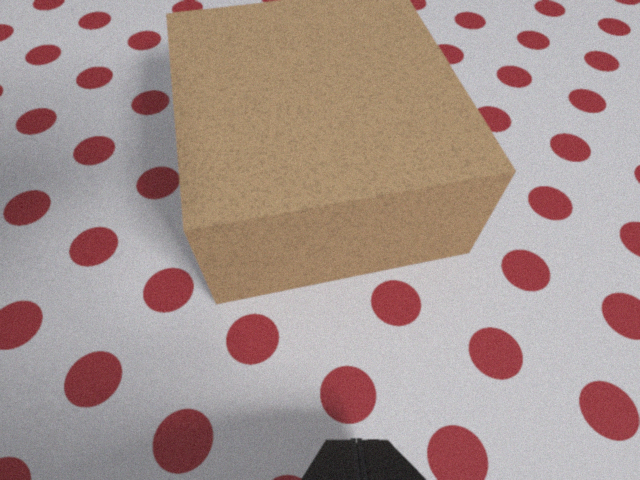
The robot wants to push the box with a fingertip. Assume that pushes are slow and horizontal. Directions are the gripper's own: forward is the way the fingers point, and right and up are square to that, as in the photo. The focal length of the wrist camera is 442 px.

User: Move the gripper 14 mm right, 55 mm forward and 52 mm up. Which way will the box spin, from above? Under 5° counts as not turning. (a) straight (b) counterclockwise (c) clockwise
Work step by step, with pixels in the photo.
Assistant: The push goes from (355, 447) to (386, 197).
In the photo, it goes mostly up.
The center of mass is at (316, 132). Projected to the push's height, it's at (316, 153).
The push's line passes right of the center of mass.
Pushing up, right of the center of mass, turns it counterclockwise.
Answer: b
